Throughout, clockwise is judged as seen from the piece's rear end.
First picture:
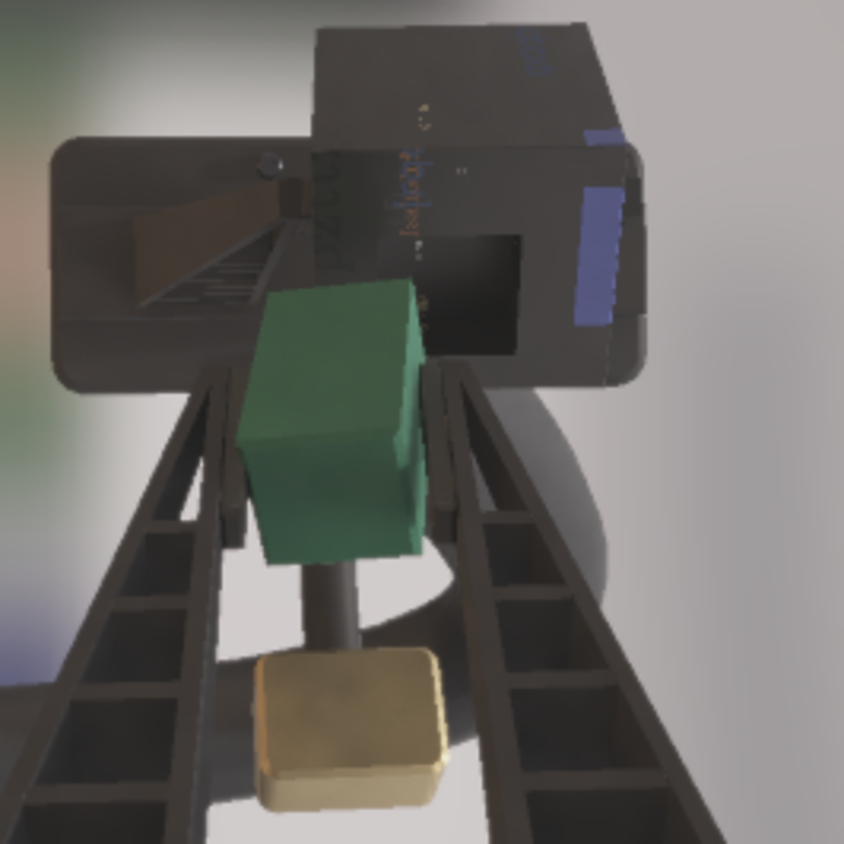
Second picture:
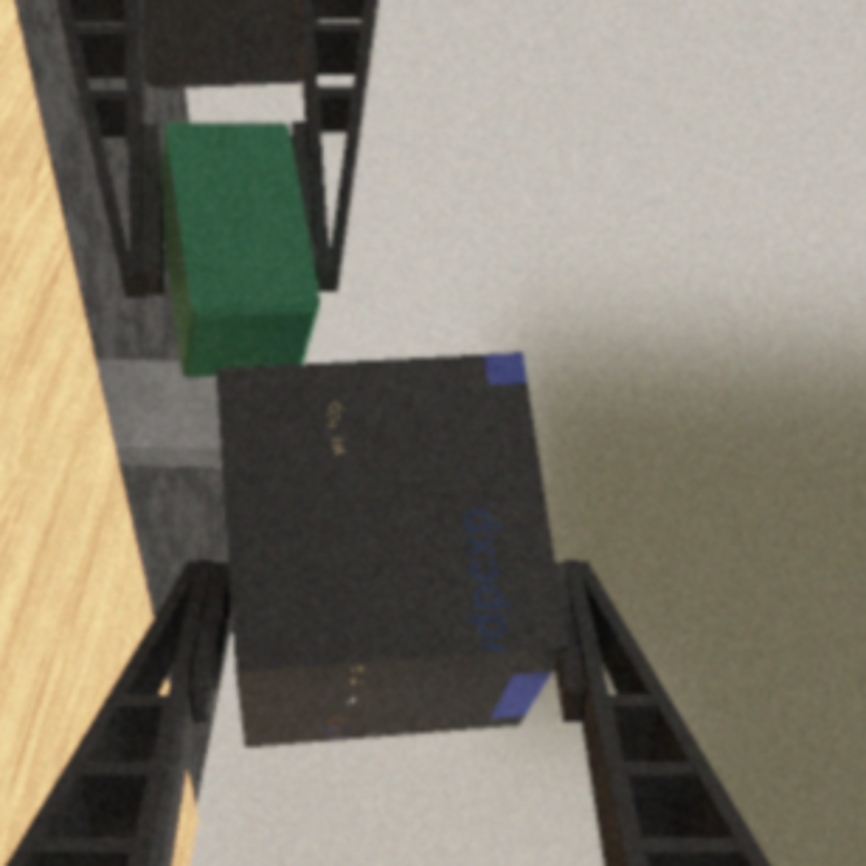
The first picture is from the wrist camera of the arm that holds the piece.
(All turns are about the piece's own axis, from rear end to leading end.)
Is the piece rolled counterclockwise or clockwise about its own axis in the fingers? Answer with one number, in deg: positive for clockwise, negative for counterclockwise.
-8
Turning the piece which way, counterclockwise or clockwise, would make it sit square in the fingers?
clockwise
